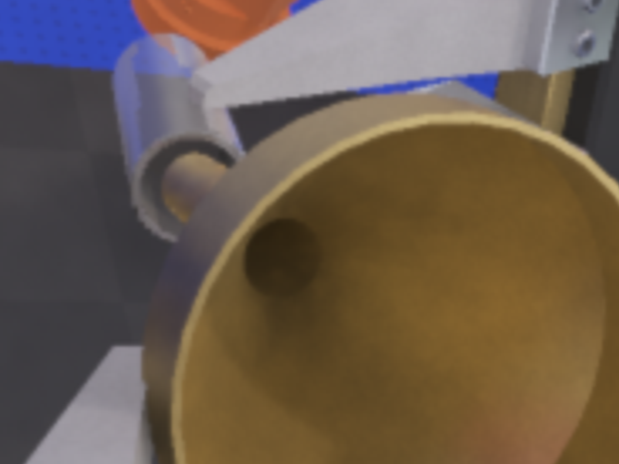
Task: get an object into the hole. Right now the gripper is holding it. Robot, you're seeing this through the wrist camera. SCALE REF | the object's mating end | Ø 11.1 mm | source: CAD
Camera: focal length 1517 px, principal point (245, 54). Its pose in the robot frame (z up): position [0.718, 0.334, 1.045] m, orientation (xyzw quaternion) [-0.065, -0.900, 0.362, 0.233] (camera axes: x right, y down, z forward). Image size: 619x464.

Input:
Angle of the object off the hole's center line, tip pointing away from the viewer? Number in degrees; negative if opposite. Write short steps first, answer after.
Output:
Tip at (192, 185)
50 mm back along its center line: (331, 297)
If it were straight, that would be at (239, 353)
The difference has a component of 23.3 px toward the viewer
At about 8.62 px/mm, that's 23.3 / 8.62 = 2.7 mm
Its rear end leans asin(2.7 / 50) = 3° that way, so its tip points away from the viewer
Answer: 3
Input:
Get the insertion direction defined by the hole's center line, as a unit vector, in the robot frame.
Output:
[-0.32, -0.83, -0.46]
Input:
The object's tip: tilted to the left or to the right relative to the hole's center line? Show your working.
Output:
Tip at (192, 185)
50 mm back along its center line: (331, 297)
If it were straight, that would be at (239, 353)
The difference has a component of 103.8 px to the right
At about 9.54 px/mm, that's 103.8 / 9.54 = 10.9 mm
Its rear end leans asin(10.9 / 50) = 13° that way, so its tip points to the left
Answer: left
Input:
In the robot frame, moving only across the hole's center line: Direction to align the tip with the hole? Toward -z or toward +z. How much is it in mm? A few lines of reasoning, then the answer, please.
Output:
Move to the right ≈ -0.3 mm, along [-0.86, 0.05, 0.50]
Move away from the viewer ≈ 3.3 mm, along [-0.39, 0.56, -0.73]
z: -0.3 × 0.5 + 3.3 × -0.73 = -2.6 mm
Answer: 2.6 mm -z
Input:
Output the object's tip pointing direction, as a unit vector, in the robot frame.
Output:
[-0.14, -0.79, -0.60]
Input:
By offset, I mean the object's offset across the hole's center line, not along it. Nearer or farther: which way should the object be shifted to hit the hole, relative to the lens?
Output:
Farther
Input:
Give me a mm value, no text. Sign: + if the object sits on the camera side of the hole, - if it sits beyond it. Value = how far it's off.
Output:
3.3
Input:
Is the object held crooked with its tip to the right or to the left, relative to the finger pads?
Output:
left
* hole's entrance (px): (191, 188)
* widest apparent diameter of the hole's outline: 105 px
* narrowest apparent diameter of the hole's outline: 97 px
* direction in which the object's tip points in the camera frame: [-0.32, -0.16, 0.93]
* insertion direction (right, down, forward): [-0.13, -0.27, 0.95]
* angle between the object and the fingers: 21°
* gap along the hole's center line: 7.3 mm
